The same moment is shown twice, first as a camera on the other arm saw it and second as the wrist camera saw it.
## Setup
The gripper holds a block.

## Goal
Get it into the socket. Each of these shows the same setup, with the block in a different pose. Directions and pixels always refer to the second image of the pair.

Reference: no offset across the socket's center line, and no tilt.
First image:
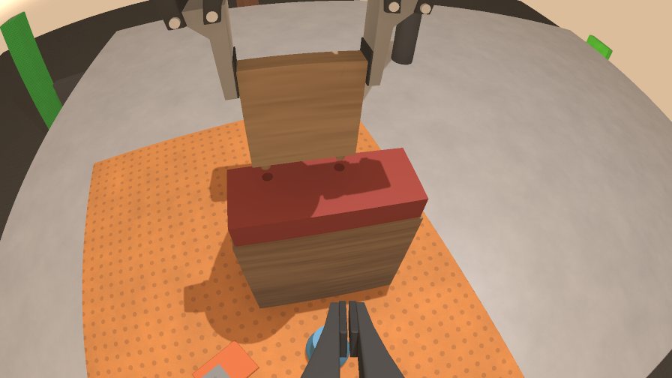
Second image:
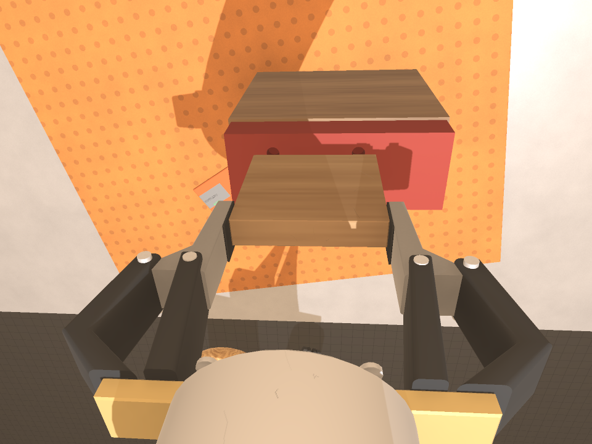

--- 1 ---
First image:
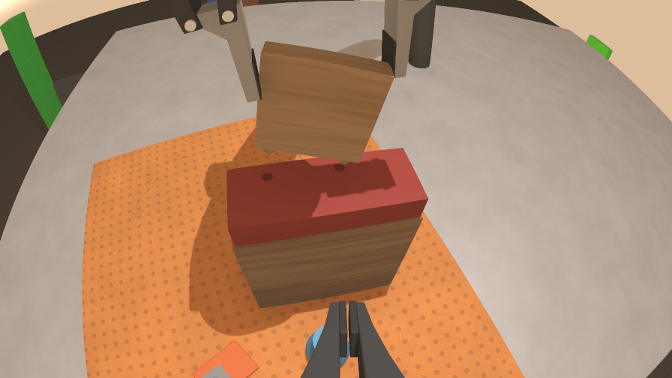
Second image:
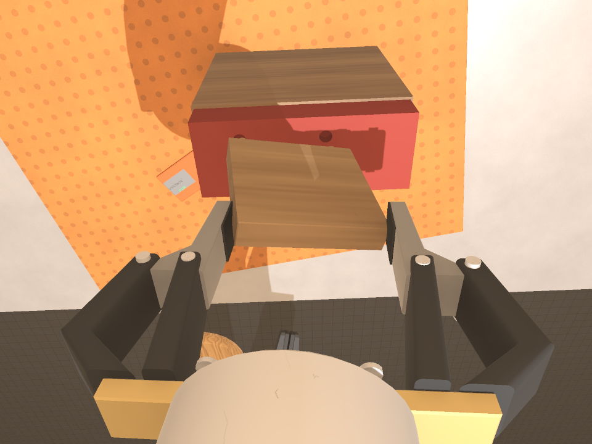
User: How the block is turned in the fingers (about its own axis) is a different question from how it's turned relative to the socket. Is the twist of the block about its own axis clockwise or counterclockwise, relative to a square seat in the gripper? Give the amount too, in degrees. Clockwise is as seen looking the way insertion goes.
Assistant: 13.9 deg clockwise
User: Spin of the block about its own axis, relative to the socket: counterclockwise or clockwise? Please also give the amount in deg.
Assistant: 12.9 deg clockwise
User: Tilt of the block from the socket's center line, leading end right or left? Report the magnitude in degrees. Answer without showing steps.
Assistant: 8.2 deg left
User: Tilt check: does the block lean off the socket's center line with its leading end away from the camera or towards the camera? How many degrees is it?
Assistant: 4.8 deg towards
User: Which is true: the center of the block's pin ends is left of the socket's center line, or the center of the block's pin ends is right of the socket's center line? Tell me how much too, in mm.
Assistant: 2 mm right
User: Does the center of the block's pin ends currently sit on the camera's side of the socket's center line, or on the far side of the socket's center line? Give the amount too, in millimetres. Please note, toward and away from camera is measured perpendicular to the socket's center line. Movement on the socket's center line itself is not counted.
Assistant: 1 mm to the camera's side
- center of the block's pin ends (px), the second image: (287, 146)
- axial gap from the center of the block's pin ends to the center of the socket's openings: 13 mm

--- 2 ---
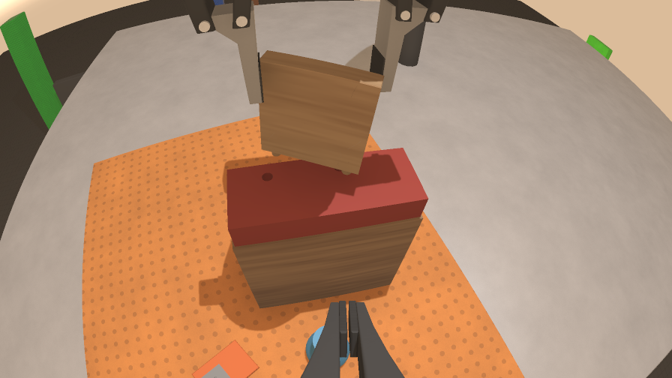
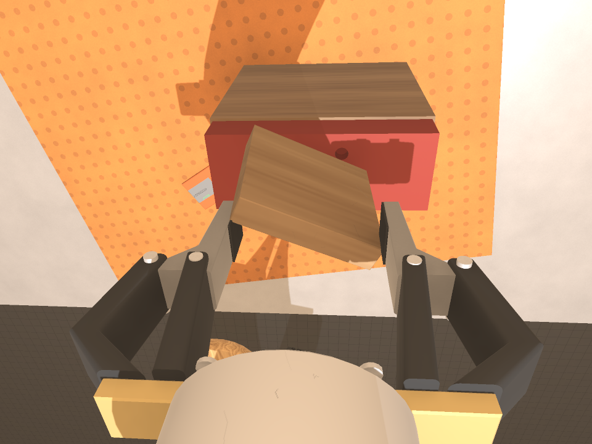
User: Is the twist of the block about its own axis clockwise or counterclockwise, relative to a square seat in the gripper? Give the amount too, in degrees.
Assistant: 26.4 deg clockwise
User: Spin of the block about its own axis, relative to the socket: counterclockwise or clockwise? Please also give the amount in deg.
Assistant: 26.3 deg clockwise
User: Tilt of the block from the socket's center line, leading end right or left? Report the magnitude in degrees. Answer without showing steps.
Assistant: 3.7 deg left
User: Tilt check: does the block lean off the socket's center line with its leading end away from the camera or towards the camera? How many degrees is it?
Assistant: 2.2 deg towards
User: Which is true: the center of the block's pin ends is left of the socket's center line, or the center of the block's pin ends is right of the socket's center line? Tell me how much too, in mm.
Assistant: 5 mm right
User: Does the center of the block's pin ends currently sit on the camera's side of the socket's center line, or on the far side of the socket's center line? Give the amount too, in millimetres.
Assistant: 4 mm to the camera's side
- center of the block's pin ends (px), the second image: (307, 151)
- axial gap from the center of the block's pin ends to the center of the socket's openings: 4 mm

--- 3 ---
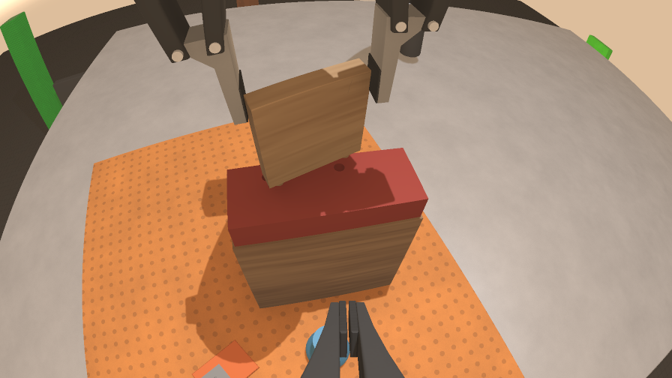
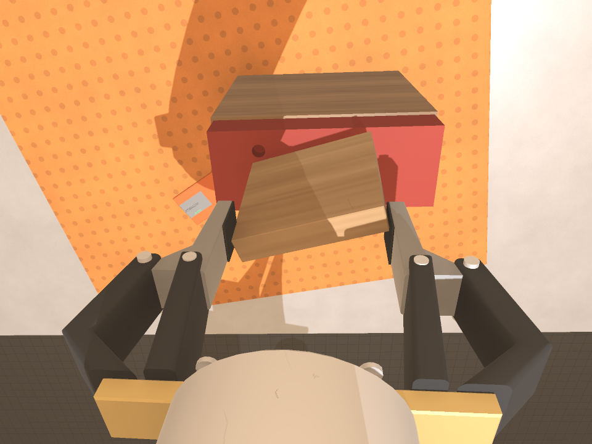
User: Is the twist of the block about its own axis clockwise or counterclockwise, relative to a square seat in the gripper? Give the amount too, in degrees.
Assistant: 16.1 deg counterclockwise
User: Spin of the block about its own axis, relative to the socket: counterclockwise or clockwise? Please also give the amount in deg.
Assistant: 16.3 deg counterclockwise
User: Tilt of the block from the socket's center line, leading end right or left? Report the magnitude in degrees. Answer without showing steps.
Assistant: 2.8 deg right
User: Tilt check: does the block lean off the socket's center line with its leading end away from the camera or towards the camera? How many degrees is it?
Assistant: 7.2 deg towards
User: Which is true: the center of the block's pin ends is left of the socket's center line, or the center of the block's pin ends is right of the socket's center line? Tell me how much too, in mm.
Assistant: 6 mm right
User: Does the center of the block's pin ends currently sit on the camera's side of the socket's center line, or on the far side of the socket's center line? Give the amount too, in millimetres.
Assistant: 0 mm
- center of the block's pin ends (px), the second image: (313, 151)
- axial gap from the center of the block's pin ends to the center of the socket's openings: 2 mm

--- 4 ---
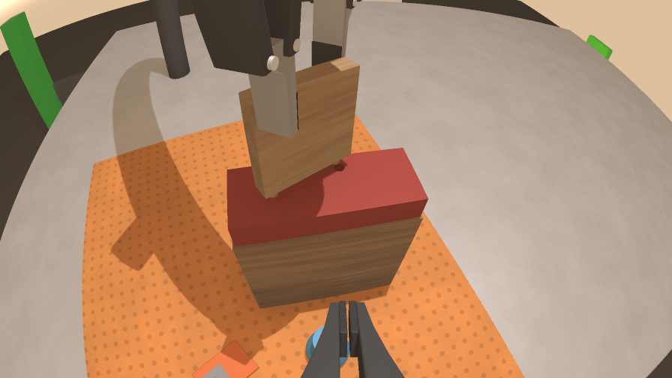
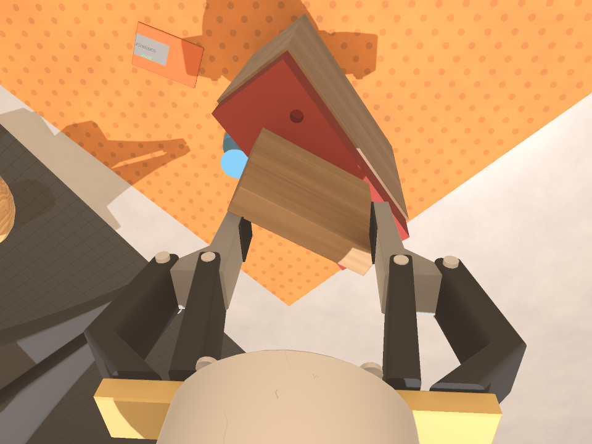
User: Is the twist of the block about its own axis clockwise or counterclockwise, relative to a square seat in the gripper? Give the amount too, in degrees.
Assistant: 30.0 deg clockwise
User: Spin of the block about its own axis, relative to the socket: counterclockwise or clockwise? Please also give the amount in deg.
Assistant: 25.6 deg counterclockwise
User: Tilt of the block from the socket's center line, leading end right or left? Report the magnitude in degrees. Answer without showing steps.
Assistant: 1.0 deg left
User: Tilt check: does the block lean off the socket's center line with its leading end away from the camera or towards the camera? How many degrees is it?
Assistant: 1.1 deg away
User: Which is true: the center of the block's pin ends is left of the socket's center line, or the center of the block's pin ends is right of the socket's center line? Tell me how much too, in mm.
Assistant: 5 mm left
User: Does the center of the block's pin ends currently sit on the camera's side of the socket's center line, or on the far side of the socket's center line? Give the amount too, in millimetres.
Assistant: 4 mm to the far side
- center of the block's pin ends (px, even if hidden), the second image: (312, 160)
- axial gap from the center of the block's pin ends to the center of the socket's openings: 2 mm
